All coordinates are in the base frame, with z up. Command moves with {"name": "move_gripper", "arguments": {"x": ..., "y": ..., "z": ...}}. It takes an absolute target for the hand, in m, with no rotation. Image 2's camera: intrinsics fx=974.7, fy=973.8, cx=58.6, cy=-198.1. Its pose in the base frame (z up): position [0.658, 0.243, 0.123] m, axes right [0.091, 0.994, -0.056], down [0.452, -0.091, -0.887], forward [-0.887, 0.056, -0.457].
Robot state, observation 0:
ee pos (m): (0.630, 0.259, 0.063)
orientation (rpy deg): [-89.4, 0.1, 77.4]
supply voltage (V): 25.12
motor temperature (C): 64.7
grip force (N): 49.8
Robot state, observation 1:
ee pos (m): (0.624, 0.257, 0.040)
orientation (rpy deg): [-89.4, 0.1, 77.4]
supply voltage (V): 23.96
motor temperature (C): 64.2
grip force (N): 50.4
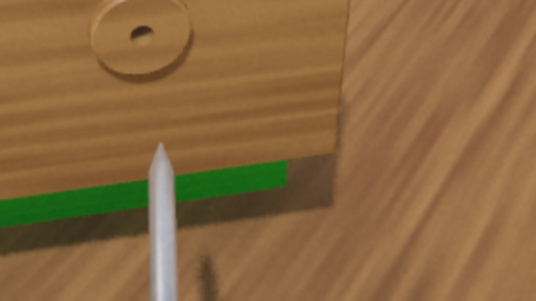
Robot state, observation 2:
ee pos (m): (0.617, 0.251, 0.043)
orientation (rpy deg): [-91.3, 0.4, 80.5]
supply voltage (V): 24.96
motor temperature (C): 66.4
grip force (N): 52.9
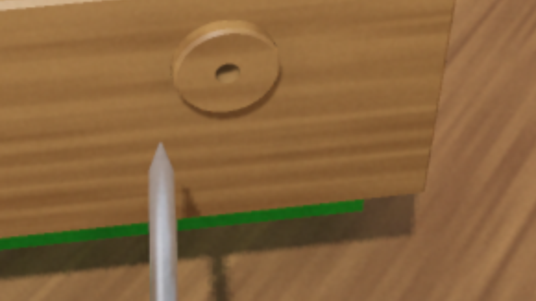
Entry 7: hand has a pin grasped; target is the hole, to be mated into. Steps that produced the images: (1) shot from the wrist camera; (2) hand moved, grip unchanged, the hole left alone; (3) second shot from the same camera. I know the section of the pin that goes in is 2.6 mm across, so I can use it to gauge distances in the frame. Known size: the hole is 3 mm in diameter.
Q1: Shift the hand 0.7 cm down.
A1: {"name": "move_gripper", "arguments": {"x": 0.617, "y": 0.251, "z": 0.036}}
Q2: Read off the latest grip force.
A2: 52.9 N
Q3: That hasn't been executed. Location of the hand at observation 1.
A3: (0.624, 0.257, 0.040)
